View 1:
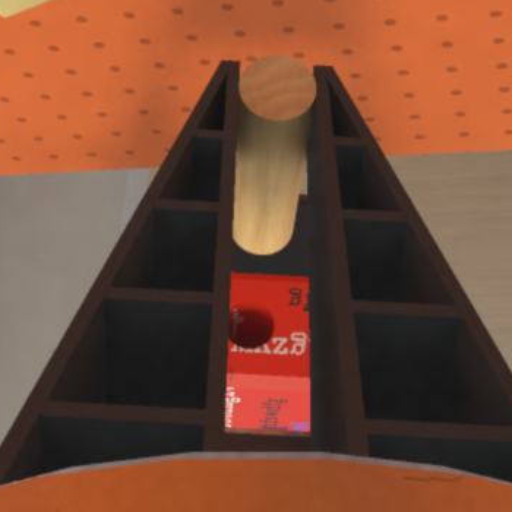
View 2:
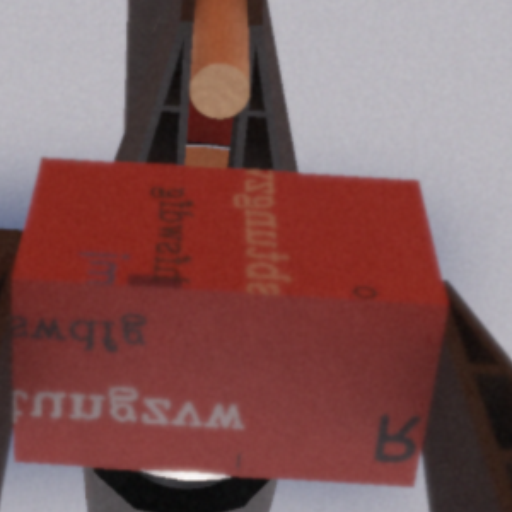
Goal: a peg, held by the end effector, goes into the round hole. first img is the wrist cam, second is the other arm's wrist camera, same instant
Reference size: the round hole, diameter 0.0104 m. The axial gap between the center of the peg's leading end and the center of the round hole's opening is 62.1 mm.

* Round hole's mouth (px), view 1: (249, 324)
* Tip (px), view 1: (261, 225)
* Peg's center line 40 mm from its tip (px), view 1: (277, 92)
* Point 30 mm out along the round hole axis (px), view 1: (255, 266)
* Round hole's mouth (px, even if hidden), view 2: (218, 245)
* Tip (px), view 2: (219, 91)
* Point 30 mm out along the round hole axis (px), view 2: (219, 139)
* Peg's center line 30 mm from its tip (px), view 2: (220, 22)
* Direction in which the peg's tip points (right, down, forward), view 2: [-0.05, 0.55, -0.84]
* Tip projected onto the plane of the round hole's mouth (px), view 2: (216, 292)
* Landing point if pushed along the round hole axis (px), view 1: (246, 358)
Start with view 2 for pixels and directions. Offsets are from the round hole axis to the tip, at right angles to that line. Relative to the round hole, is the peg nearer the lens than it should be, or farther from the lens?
Farther
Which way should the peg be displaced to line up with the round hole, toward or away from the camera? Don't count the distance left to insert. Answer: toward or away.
toward
